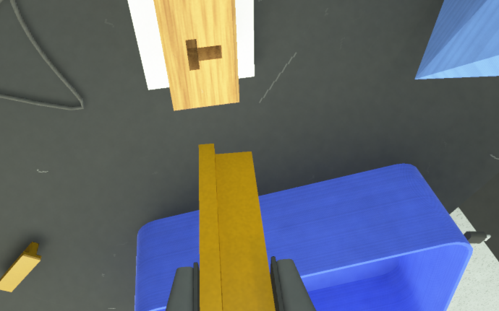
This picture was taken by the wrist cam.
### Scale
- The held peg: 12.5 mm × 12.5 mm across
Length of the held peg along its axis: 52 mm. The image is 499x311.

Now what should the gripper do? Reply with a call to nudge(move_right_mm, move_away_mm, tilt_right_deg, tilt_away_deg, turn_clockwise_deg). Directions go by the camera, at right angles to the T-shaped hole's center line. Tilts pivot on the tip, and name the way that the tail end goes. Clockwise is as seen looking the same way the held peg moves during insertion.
nudge(-0.3, 4.4, 5, 0, 0)
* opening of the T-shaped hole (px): x=204, y=53
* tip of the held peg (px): x=226, y=158
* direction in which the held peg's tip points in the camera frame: [-0.05, -0.67, 0.74]
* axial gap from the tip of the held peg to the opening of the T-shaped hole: 6.05 cm
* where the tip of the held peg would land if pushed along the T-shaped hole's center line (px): x=203, y=43
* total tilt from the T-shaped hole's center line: 5°
